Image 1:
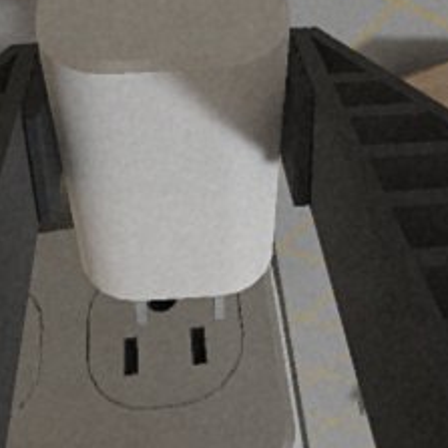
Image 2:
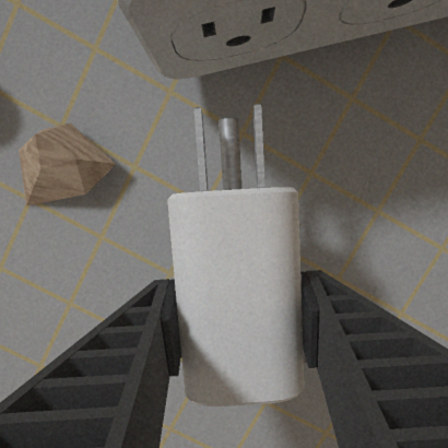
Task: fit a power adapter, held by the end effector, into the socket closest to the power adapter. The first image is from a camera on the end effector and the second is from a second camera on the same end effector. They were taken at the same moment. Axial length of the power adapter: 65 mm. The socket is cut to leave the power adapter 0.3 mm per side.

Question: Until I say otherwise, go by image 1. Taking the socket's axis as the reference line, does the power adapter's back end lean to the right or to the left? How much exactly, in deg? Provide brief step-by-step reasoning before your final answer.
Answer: Tip at [178, 280]
50 mm back along its center line: [165, 71]
If it were straight, that would be at [105, 77]
The difference has a component of 58.7 px to the right
At about 7.61 px/mm, that's 58.7 / 7.61 = 7.7 mm
Its back end leans asin(7.7 / 50) = 9° that way, so its tip points to the left
=> 9° right
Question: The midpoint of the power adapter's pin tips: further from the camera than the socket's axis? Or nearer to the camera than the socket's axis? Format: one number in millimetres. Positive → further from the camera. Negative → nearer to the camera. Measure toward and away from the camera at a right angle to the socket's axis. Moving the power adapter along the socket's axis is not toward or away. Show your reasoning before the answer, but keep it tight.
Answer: Image 1: tip at [178, 280], socket at [163, 325]
Image 2: tip at [227, 113], socket at [238, 31]
Let g be the gap along the axis, d the offset away from image 1's camera, and s the offset to the right in image 1
s ≈ 5.5 mm
In image 1 it looks 6.0 mm out along the axis: 0.52 g + 0.85 d - 0.03 s = 6.0
In image 2 it looks 14.9 mm out along the axis: 0.95 g + 0.3 d + 0.06 s = 14.9
Solving: g = 16.2 mm, d = -2.6 mm
=> -2.6
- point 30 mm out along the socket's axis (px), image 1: [125, 234]
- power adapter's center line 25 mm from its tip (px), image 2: [234, 224]
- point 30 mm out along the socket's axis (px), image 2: [266, 169]
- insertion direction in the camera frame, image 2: [-0.22, -0.95, -0.21]
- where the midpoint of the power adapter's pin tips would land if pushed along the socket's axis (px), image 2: [211, 36]
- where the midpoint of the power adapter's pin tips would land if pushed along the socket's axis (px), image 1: [195, 326]
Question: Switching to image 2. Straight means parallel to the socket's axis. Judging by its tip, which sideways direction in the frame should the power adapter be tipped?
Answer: Left
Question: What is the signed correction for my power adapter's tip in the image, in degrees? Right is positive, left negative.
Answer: -9°
